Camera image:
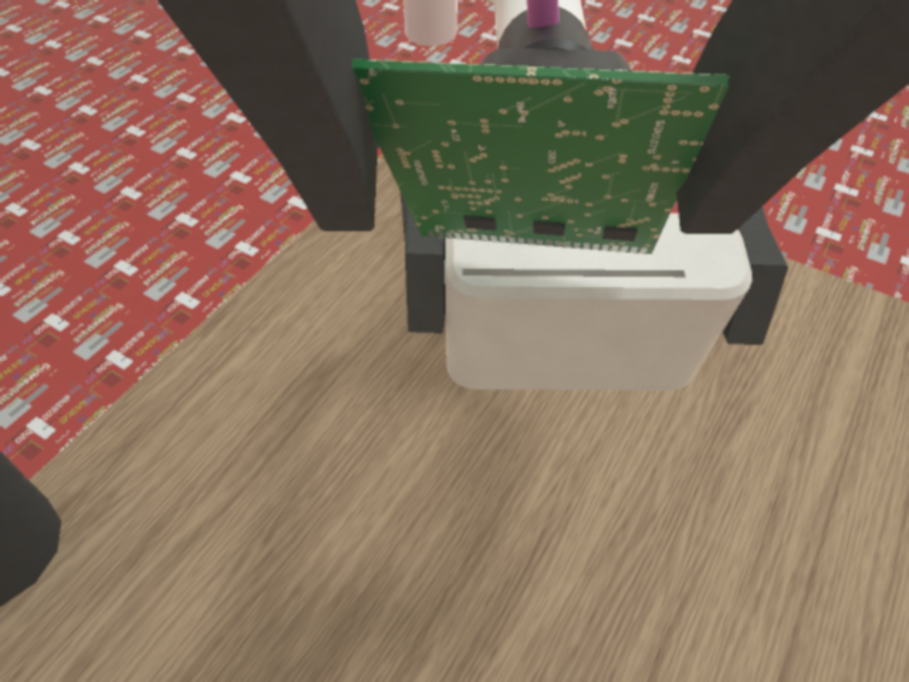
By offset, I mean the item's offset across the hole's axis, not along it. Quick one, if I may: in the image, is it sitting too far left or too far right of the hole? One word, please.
left
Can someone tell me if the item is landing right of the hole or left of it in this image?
It's landing left of it.
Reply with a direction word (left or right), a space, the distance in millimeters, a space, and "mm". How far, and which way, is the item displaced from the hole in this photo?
left 10 mm
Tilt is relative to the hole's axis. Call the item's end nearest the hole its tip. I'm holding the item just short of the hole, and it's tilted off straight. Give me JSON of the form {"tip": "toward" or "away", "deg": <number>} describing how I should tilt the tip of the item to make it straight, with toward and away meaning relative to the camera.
{"tip": "toward", "deg": 20}
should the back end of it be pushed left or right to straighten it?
right
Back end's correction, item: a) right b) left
a
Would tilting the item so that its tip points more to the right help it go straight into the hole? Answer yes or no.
no
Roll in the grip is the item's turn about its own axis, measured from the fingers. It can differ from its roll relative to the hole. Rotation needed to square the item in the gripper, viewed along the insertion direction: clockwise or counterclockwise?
Counterclockwise
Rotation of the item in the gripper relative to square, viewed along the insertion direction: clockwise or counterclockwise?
Clockwise
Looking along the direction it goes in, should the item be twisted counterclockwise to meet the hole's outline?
Yes.
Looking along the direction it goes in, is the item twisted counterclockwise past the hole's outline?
No.
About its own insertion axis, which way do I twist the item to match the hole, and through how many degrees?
Counterclockwise, through 8 degrees.
